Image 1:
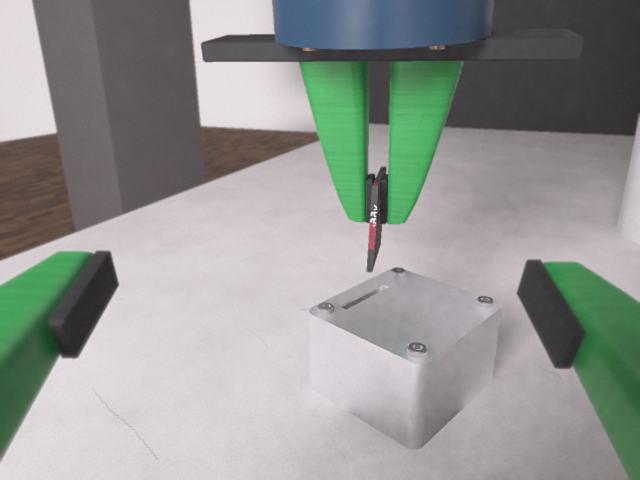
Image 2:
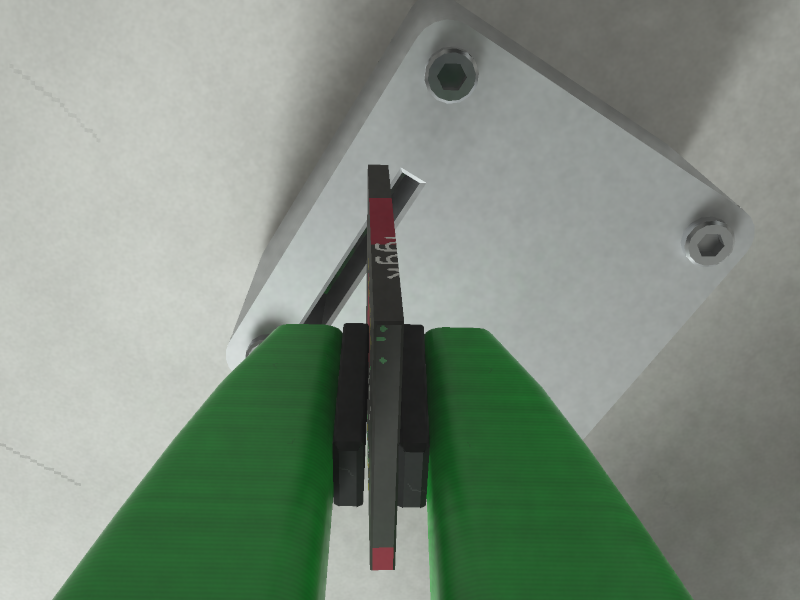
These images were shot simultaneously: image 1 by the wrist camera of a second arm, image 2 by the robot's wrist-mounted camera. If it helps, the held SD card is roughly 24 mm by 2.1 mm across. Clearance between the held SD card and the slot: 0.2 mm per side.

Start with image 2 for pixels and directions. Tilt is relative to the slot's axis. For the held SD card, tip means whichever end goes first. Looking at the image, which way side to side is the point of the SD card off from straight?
Left
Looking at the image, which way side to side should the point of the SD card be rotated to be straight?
Right
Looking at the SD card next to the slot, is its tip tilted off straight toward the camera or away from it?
Its tip is tilted off toward the camera.
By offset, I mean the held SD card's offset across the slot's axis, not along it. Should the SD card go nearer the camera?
No
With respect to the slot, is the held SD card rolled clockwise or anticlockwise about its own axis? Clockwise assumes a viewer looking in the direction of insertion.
anticlockwise
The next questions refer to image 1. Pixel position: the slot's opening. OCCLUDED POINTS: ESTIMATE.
(365, 296)
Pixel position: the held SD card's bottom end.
(373, 257)
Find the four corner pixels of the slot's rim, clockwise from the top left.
(340, 306), (382, 284), (387, 286), (346, 308)
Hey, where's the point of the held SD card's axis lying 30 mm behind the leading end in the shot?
(379, 181)
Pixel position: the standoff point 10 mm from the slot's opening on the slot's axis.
(365, 271)
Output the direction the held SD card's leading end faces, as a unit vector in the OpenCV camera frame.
[-0.02, 0.91, 0.42]
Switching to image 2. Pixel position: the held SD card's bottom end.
(376, 268)
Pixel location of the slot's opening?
(359, 257)
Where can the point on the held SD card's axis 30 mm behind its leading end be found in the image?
(384, 441)
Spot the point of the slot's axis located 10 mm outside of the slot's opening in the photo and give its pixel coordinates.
(356, 290)
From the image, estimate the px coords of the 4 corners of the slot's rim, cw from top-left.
(402, 173), (420, 184), (319, 334), (302, 325)
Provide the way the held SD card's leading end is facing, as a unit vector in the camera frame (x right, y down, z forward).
[-0.03, -0.48, 0.87]
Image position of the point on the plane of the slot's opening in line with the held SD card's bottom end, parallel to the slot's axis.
(378, 224)
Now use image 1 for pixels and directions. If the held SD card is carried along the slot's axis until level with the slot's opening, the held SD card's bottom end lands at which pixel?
(372, 291)
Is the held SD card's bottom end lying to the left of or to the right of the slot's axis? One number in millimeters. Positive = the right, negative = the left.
2.9
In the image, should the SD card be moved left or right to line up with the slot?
Left
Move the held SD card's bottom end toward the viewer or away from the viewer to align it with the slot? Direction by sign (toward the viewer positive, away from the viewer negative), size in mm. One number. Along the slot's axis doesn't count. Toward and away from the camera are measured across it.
4.2
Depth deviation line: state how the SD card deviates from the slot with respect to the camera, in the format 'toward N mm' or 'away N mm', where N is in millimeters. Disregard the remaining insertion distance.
away 4.2 mm
